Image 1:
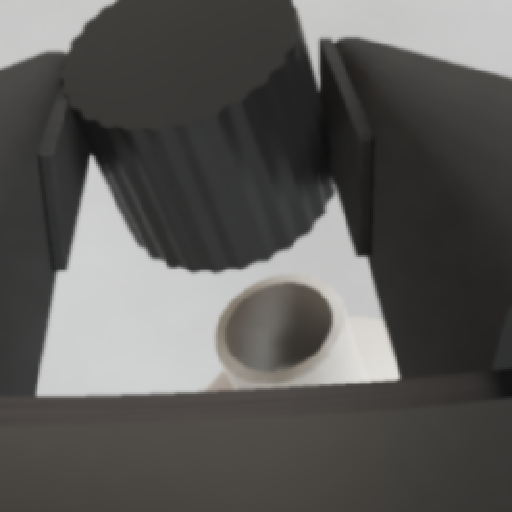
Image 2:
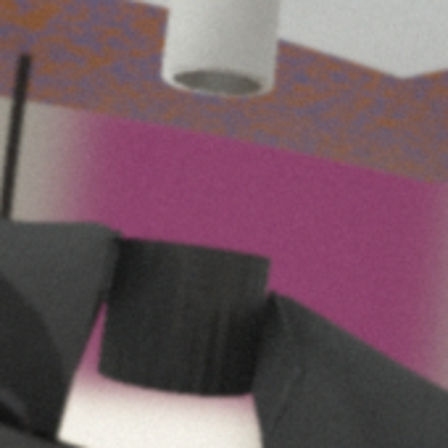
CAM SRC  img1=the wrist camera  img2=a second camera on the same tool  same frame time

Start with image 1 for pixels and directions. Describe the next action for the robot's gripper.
Tilt the gripped workpiece's back end 2° farther from the camera, pivoting on its leading end. Move the gripped workpiece 0.08 cm left. Then guide it straight on.
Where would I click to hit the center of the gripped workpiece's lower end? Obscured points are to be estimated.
[229, 186]
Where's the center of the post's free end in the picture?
[278, 325]
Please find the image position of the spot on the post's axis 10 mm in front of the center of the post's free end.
[255, 269]
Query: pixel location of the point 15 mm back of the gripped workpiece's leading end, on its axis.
[187, 70]
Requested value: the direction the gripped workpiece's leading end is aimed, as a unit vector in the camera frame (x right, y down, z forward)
[0.26, 0.73, 0.63]
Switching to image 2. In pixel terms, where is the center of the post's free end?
[217, 83]
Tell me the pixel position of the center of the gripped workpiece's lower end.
[192, 247]
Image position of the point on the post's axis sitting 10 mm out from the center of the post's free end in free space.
[209, 153]
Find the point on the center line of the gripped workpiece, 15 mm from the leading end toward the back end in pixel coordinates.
[178, 358]
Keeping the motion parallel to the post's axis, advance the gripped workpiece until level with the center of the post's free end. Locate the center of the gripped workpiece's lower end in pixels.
[211, 81]
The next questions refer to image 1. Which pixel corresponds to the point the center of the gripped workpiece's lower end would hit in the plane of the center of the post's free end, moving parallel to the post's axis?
[286, 327]
